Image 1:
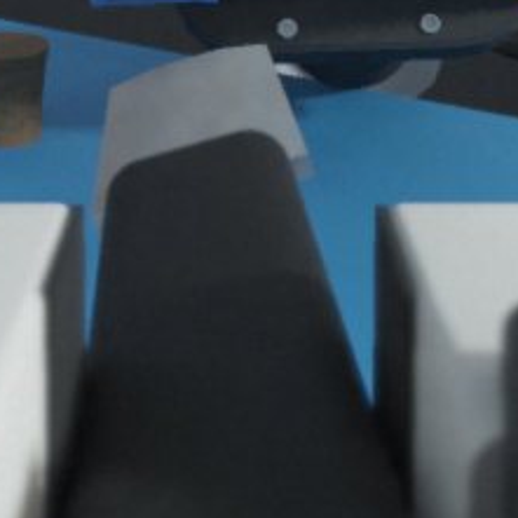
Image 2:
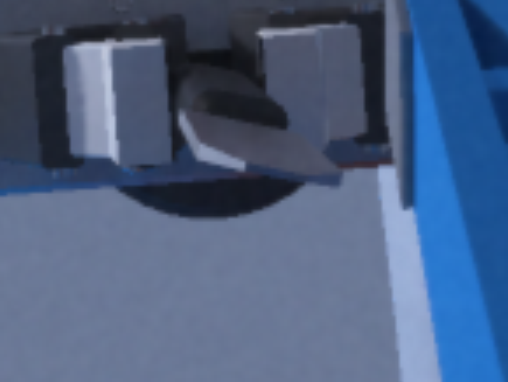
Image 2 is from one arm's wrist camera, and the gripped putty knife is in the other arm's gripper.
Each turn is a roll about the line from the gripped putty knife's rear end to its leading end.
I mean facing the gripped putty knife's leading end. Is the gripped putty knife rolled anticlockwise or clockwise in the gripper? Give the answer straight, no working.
Clockwise
